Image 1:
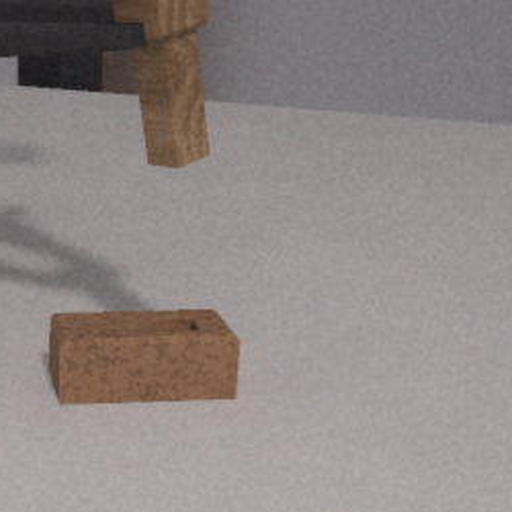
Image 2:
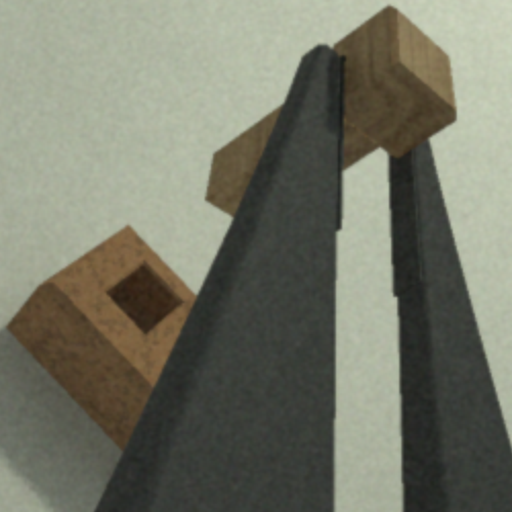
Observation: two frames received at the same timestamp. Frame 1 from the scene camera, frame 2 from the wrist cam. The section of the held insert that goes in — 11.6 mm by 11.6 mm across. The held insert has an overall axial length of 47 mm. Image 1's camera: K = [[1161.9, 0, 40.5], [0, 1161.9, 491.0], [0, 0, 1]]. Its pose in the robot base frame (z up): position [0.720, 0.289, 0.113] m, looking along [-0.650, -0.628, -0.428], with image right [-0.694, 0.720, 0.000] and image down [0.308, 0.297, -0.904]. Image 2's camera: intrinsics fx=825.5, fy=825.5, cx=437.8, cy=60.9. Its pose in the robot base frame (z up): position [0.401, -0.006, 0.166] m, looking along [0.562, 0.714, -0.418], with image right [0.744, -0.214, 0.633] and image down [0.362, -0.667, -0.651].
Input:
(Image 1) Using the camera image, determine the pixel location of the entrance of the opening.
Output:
(174, 324)

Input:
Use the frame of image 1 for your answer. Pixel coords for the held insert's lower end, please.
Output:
(178, 160)

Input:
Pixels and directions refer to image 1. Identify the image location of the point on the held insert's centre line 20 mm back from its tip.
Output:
(169, 82)

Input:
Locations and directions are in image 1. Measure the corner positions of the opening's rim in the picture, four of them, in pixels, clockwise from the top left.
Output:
(148, 318), (191, 317), (200, 330), (156, 331)

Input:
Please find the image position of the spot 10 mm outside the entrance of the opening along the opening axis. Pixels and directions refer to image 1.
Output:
(175, 288)

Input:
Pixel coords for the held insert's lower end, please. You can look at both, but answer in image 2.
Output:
(233, 191)

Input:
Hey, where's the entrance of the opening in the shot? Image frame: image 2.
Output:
(145, 297)

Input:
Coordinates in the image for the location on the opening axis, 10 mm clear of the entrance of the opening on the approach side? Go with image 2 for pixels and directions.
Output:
(168, 271)

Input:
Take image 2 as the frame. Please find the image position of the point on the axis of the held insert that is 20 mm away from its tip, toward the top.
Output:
(309, 139)

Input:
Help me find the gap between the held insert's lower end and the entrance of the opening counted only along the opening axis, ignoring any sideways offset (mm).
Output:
43.0

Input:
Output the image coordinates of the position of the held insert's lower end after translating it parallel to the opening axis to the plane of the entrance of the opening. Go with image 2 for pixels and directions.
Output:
(124, 311)

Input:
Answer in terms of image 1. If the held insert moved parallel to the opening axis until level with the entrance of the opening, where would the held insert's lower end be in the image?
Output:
(171, 317)

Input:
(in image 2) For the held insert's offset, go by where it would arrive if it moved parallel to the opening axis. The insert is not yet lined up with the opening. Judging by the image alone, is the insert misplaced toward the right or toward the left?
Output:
Toward the left

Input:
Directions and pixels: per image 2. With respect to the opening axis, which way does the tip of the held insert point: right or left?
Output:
left

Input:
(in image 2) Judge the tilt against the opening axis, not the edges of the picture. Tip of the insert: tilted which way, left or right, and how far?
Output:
11° to the left

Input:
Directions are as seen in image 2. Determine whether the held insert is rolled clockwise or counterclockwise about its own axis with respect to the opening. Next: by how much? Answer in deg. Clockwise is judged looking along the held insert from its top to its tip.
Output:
33° counterclockwise

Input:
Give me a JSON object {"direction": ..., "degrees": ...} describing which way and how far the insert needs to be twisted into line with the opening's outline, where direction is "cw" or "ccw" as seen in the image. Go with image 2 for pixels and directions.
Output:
{"direction": "cw", "degrees": 33}

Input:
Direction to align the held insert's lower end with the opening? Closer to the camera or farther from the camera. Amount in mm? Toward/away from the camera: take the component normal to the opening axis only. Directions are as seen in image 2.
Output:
6.2 mm farther

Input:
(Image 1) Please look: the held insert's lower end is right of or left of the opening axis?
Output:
left

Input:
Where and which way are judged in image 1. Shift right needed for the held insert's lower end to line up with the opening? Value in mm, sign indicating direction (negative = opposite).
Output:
0.9
